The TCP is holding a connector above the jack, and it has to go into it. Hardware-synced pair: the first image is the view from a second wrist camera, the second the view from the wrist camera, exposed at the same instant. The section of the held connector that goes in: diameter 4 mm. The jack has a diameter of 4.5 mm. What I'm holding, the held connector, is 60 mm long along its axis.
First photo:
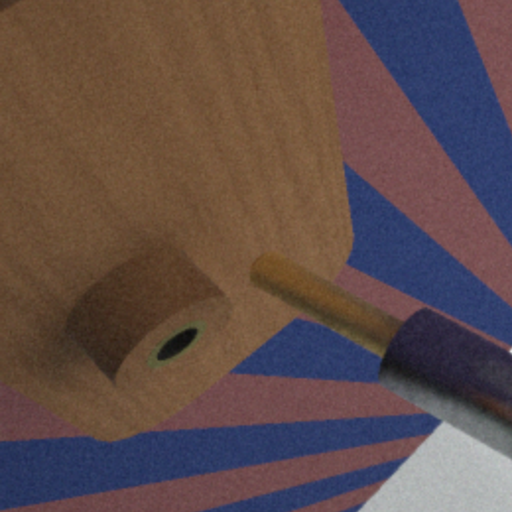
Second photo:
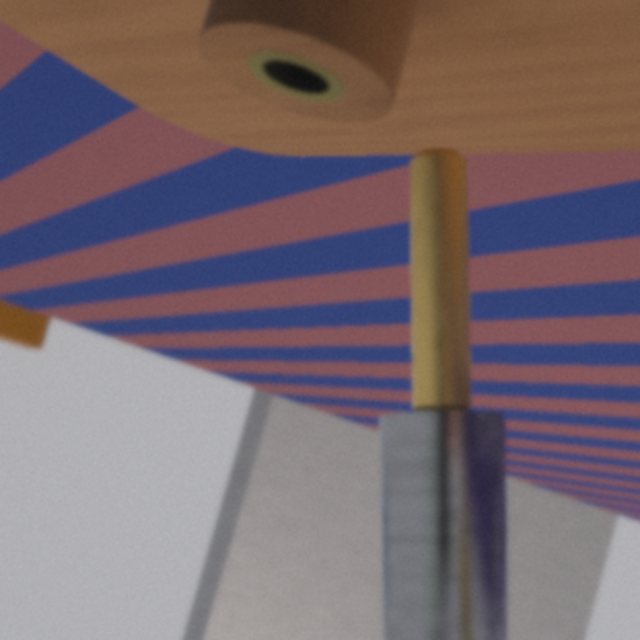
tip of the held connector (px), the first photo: (260, 265)
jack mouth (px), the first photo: (177, 343)
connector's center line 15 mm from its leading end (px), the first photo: (381, 333)
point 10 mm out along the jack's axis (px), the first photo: (244, 413)
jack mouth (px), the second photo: (296, 76)
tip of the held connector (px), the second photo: (438, 153)
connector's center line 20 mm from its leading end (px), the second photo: (442, 445)
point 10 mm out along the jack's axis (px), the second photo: (253, 224)
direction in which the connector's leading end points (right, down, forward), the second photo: [-0.02, -1.00, 0.01]
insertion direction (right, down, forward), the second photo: [0.27, -0.96, 0.05]
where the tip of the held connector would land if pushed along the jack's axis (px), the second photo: (440, 146)
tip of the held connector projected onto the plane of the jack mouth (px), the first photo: (256, 262)
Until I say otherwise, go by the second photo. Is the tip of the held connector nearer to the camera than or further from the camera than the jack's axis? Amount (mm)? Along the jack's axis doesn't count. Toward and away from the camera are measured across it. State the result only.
4.1 mm further
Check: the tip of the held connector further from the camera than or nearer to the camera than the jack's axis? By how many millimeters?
4.1 mm further
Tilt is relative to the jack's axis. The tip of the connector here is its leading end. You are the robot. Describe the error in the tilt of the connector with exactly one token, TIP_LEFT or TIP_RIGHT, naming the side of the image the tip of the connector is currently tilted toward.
TIP_LEFT
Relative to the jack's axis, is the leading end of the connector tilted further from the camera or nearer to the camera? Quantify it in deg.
0°
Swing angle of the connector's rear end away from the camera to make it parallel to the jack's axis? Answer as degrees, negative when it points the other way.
0
